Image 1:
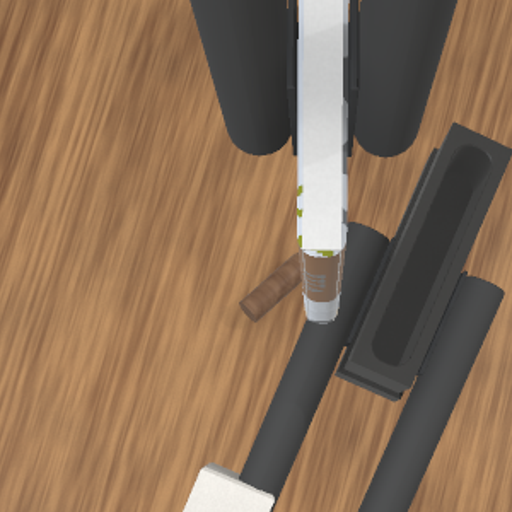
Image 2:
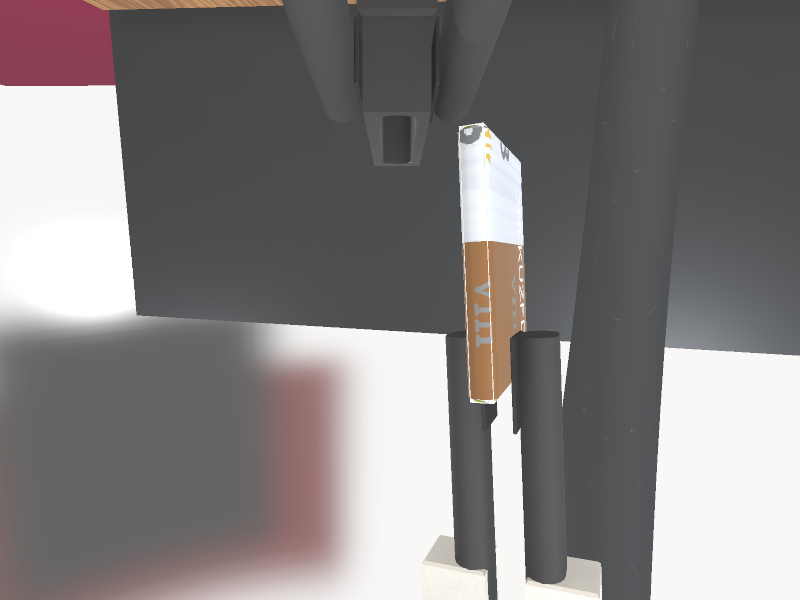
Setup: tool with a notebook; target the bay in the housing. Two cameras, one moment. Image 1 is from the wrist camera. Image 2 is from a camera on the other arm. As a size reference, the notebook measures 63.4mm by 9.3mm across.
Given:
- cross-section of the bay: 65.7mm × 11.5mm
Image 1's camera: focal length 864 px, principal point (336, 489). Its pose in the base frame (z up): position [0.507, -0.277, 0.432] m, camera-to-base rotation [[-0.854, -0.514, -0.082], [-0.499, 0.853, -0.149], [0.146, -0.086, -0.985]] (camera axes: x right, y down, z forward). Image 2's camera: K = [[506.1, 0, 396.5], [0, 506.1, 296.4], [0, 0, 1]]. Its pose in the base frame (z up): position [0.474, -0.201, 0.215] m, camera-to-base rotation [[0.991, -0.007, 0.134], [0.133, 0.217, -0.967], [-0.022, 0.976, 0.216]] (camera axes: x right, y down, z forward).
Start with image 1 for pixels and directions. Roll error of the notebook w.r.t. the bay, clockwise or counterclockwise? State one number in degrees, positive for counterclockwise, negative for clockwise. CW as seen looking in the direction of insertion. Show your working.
Across its leading end, its midline runs from (309, 209) to (335, 209)
Matched to the bay, that would run from (310, 204) to (334, 214)
So it's rolled about 23° counterclockwise
So: 23
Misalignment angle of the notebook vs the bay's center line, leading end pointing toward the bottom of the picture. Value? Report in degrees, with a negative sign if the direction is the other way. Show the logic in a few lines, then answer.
Leading end at (322, 209)
50 mm back along its center line: (322, 144)
If it were straight, that would be at (332, 149)
The difference has a component of 4.3 px toward the top of the picture
At about 4.61 px/mm, that's 4.3 / 4.61 = 0.9 mm
Its tail end leans asin(0.9 / 50) = 1° that way, so its leading end points toward the bottom of the picture
So: 1
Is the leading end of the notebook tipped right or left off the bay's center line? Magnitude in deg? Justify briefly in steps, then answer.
Leading end at (322, 209)
50 mm back along its center line: (322, 144)
If it were straight, that would be at (332, 149)
The difference has a component of 10.0 px left
At about 4.52 px/mm, that's 10.0 / 4.52 = 2.2 mm
Its tail end leans asin(2.2 / 50) = 3° that way, so its leading end points right
So: right, 3°
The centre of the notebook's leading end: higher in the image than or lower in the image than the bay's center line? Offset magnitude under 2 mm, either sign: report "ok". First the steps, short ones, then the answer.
Leading end at (322, 209), bay at (432, 255)
Gap along the axis ≈ 0.9 mm
Pushed straight in, it lands at (322, 210)
Its miss has a component of 43.5 px toward the top of the picture
Scale that way ≈ 3.6 px/mm
Offset = 43.5 / 3.6 = 12.1 mm
So: higher
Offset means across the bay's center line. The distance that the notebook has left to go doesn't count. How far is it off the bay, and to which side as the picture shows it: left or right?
31.2 mm to the left
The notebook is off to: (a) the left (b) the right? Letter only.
a
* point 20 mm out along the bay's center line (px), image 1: (445, 239)
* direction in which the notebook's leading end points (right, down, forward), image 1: [-0.02, -0.04, 1.00]
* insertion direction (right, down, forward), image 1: [-0.06, -0.05, 1.00]
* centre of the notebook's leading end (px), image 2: (493, 146)
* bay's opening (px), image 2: (396, 144)
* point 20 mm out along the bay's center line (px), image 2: (396, 202)
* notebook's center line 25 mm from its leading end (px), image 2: (496, 218)
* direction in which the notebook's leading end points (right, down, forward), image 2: [-0.05, -1.00, -0.05]
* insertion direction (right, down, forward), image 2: [0.00, -1.00, -0.05]
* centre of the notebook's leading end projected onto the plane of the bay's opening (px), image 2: (493, 143)
